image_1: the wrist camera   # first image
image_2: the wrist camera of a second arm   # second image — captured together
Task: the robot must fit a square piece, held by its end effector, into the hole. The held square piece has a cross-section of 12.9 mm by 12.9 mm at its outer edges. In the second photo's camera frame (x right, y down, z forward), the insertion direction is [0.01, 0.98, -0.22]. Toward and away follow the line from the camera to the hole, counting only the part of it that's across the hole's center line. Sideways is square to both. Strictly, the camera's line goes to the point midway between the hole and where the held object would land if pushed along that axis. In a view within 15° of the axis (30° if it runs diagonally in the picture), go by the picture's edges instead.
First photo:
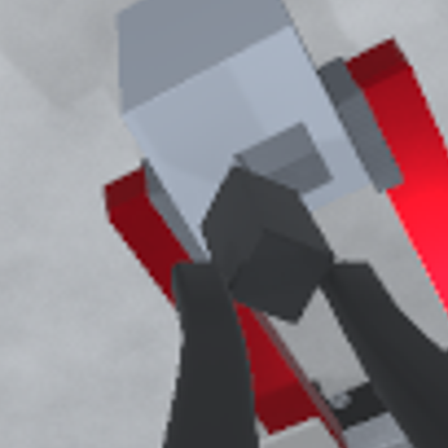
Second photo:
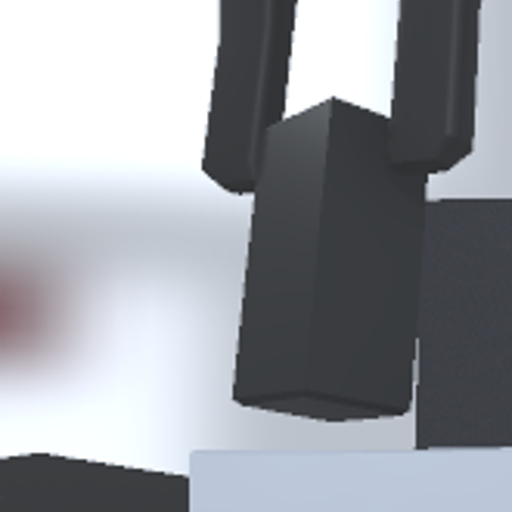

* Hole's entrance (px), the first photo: [283, 168]
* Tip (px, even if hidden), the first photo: [247, 207]
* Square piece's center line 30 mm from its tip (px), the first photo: [279, 277]
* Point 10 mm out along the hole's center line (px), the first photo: [292, 193]
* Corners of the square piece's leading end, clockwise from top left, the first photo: [232, 167], [291, 190], [261, 245], [204, 223]
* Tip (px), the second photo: [319, 410]
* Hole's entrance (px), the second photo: [405, 451]
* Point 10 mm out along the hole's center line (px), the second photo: [403, 353]
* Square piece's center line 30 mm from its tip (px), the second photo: [345, 131]
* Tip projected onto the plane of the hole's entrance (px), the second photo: [320, 452]
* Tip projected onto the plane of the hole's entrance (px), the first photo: [244, 196]
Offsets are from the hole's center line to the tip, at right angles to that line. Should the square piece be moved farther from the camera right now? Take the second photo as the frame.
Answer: Yes
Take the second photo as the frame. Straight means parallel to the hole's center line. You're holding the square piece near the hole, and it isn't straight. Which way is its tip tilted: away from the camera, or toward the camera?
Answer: toward
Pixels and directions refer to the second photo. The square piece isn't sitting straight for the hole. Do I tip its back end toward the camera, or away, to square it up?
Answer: Toward
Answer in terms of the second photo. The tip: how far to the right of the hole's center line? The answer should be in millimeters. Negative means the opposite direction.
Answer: -8.5
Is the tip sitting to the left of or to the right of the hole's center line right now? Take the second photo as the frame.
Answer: Left
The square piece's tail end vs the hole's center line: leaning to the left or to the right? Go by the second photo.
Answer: Right
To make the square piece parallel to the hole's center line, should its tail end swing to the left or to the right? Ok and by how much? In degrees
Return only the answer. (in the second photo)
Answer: Left, 5°
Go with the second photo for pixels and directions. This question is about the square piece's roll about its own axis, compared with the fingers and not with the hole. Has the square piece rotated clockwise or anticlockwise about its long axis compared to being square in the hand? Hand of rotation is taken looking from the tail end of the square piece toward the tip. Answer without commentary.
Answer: Clockwise
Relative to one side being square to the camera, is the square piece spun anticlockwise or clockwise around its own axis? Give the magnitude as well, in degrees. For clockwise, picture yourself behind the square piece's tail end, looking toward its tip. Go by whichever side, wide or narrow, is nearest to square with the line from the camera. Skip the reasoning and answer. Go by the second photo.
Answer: Anticlockwise, 35°
